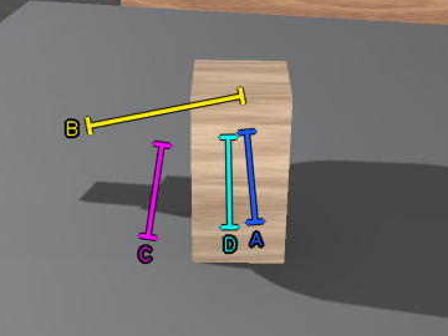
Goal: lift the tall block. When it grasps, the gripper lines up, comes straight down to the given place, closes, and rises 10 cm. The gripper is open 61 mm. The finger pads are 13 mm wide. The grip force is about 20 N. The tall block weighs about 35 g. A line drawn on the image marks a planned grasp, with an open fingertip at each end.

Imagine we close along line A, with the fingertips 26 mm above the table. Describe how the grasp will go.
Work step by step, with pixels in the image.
Open fingertips: (246, 132) and (255, 222)
Way in: clear.
The fingers overlap it by 35 mm from their tips.
Width at the pads: 30 mm
Once gripped, the pads press on it head-on.
Weight: about 35 g
Center of mass: (239, 161), 4 mm horizontally from the middle of where it's gripped
The pads can hold that.
Answer: It's held firmly, and lifts cleanly.
